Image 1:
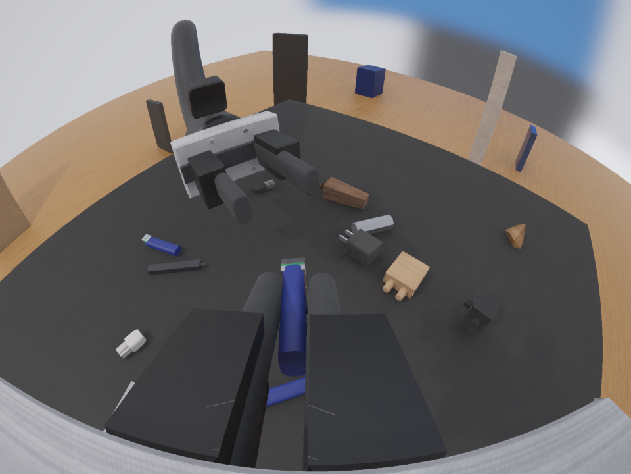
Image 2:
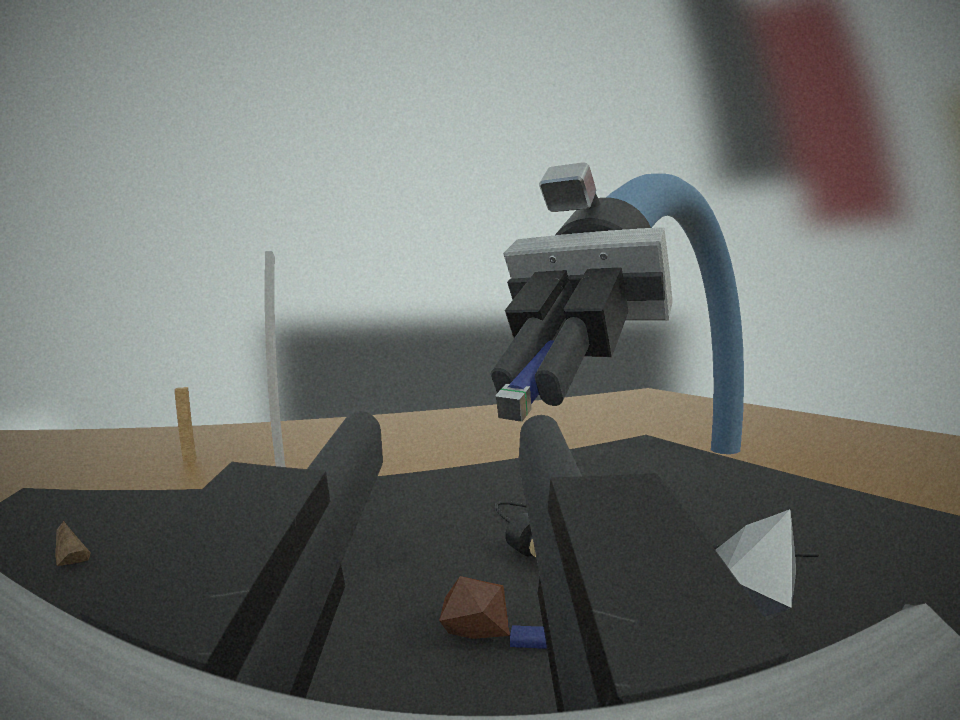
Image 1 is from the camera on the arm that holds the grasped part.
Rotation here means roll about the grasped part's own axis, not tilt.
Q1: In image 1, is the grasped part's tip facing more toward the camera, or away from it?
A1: Away

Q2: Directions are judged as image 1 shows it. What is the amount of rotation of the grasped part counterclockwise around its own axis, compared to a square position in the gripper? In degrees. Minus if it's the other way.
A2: +5

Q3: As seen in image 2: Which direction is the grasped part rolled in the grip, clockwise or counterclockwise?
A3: Clockwise

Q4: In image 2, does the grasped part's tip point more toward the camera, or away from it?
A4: Toward
